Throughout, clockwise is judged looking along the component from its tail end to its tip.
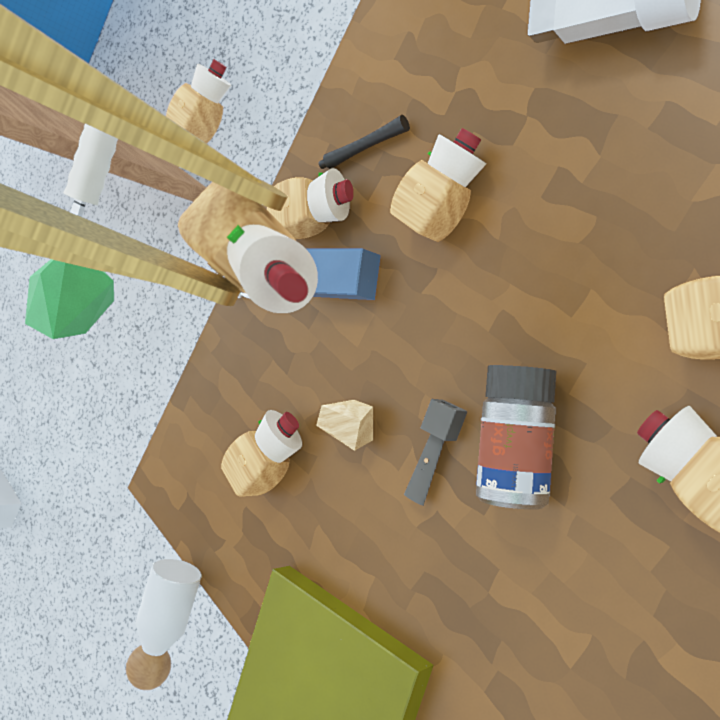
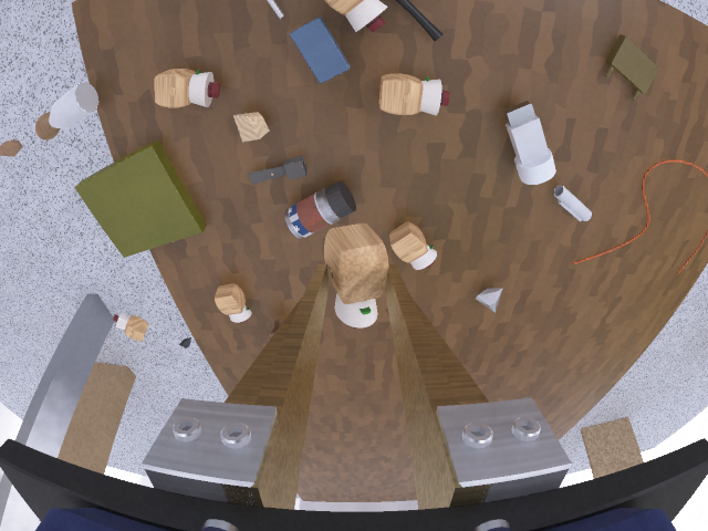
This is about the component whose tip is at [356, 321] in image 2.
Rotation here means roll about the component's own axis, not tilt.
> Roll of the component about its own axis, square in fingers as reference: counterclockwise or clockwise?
Counterclockwise
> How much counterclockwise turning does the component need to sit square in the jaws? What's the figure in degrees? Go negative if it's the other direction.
-20
